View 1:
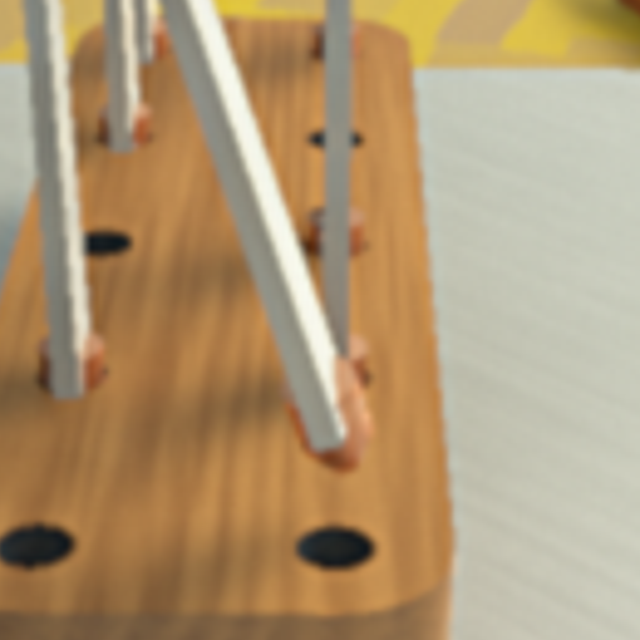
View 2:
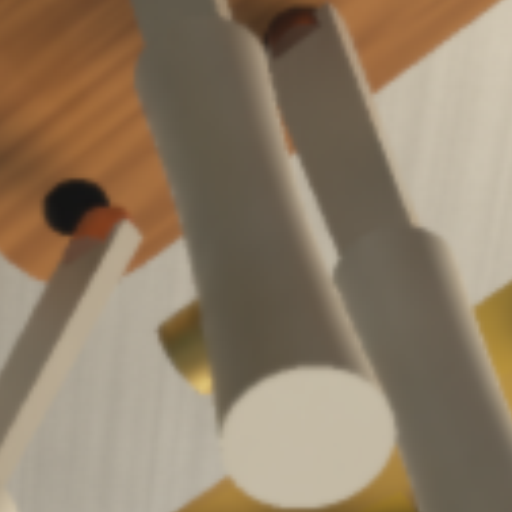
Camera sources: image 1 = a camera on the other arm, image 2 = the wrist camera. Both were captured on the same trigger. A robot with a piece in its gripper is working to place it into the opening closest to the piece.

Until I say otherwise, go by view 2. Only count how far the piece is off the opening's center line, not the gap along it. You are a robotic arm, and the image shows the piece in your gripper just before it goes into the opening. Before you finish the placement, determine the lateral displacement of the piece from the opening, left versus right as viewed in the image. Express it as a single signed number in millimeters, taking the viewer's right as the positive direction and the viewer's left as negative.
+3.7 mm
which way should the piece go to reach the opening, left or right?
left
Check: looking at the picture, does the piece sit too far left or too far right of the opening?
Too far right
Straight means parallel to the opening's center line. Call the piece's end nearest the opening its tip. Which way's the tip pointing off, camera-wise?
Away from the camera.
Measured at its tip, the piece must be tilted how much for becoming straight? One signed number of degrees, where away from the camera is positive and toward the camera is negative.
-5°
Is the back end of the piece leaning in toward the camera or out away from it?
toward
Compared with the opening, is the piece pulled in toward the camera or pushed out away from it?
Pulled in
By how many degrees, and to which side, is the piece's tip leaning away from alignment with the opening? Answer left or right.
20 degrees, right
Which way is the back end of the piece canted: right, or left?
It's canted left.
